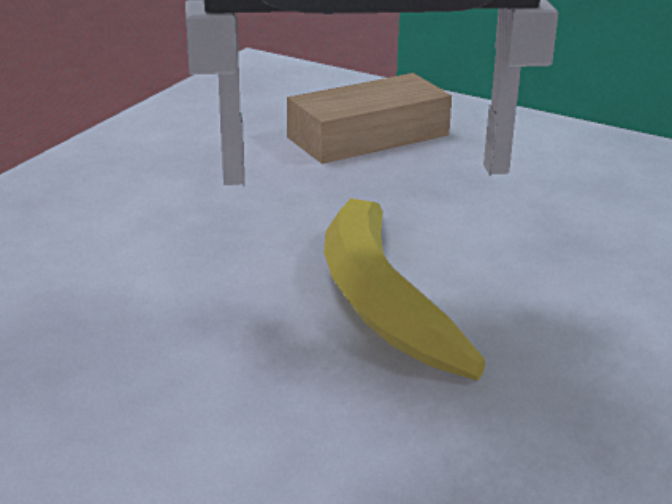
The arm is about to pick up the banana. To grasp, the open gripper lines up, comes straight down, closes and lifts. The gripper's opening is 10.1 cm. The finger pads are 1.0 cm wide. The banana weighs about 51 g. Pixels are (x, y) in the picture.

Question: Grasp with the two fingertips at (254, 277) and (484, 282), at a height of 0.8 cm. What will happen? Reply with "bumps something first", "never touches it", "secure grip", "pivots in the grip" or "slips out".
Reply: secure grip
